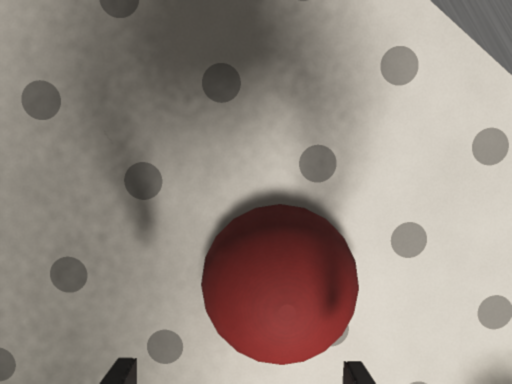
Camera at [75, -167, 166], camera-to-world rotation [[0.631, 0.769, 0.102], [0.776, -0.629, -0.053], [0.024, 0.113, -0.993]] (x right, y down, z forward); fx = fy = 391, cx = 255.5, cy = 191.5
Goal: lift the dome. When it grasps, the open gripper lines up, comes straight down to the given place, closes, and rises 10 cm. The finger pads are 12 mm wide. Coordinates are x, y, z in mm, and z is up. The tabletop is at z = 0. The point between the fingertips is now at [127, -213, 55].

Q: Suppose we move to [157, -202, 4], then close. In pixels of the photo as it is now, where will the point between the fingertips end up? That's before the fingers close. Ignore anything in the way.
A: [305, 345]

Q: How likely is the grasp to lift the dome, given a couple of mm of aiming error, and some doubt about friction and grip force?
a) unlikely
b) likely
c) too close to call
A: a
